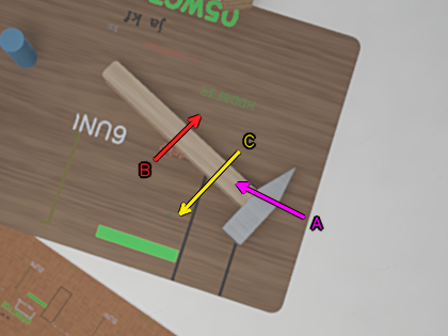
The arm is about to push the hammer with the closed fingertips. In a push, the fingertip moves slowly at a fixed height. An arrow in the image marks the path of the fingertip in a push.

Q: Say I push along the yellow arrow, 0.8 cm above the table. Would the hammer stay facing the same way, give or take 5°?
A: No.
